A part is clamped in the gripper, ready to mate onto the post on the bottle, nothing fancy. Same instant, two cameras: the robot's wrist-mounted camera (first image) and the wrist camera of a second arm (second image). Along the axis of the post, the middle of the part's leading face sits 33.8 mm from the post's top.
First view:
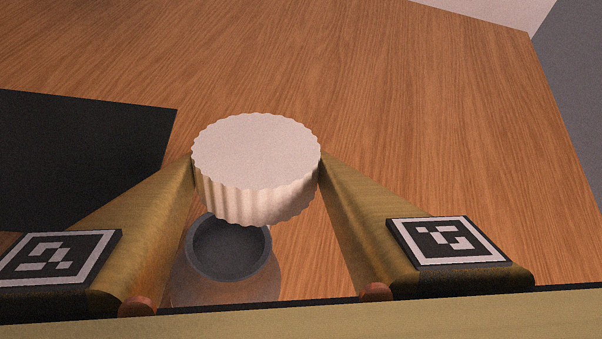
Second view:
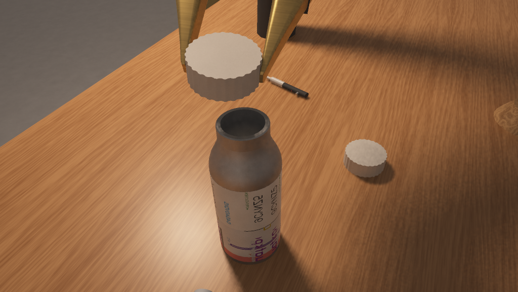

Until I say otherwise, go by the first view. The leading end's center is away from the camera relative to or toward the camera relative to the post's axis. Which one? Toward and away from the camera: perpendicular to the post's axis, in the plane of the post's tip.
Away
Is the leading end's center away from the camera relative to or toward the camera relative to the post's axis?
Away
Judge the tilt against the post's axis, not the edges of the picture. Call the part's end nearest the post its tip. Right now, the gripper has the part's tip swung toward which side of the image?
Right
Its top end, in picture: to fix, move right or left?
right
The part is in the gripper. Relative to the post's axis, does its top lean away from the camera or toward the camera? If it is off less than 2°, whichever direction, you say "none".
Away
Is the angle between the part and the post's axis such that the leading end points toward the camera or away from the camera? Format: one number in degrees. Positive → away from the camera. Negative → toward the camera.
-8
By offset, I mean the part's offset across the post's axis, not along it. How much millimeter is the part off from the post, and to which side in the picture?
8 mm to the right
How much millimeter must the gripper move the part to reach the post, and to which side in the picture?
8 mm to the left
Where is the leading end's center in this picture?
(257, 182)
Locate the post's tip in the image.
(229, 241)
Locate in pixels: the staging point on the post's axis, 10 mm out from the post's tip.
(230, 227)
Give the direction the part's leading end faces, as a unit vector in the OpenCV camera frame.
[-0.05, 0.77, 0.64]
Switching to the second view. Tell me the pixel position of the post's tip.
(242, 122)
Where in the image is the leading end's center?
(224, 76)
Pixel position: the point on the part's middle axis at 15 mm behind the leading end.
(223, 54)
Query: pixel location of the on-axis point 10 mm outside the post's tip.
(241, 109)
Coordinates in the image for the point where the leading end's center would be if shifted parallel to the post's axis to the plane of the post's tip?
(228, 124)
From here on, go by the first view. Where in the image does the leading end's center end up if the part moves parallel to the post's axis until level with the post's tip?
(250, 234)
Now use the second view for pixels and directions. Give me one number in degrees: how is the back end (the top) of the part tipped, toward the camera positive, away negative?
+10°
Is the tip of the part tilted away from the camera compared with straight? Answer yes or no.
yes
